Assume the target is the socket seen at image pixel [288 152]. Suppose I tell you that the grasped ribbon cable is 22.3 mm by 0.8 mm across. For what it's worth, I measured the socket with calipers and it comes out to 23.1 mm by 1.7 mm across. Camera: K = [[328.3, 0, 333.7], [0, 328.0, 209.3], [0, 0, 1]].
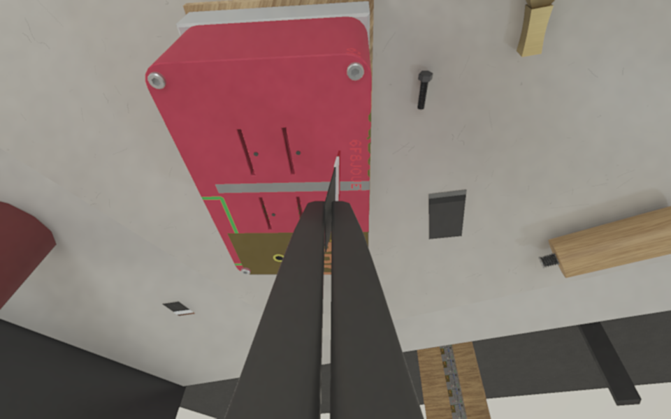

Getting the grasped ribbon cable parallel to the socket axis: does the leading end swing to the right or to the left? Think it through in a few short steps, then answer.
Leading end at (339, 174)
20 mm back along its center line: (330, 210)
If it were straight, that would be at (337, 212)
The difference has a component of 7.6 px to the left
At about 2.9 px/mm, that's 7.6 / 2.9 = 2.6 mm
Its tail end leans asin(2.6 / 20) = 7° that way, so its leading end points to the right
Answer: left

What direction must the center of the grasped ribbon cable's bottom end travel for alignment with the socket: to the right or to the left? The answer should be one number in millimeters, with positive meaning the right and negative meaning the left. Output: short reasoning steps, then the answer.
Leading end at (339, 174), socket at (288, 152)
Gap along the axis ≈ 10.3 mm
Pushed straight in, it lands at (339, 158)
Its miss has a component of 51.6 px to the right
Scale that way ≈ 2.47 px/mm
Offset = 51.6 / 2.47 = 20.9 mm
Answer: -20.9

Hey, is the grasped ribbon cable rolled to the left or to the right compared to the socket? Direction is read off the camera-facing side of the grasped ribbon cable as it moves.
right
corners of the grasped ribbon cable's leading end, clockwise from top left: (338, 150), (340, 151), (339, 195), (338, 195)
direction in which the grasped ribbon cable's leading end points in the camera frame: [0.17, -0.69, 0.71]
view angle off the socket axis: 38°
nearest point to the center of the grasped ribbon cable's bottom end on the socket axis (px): (285, 169)
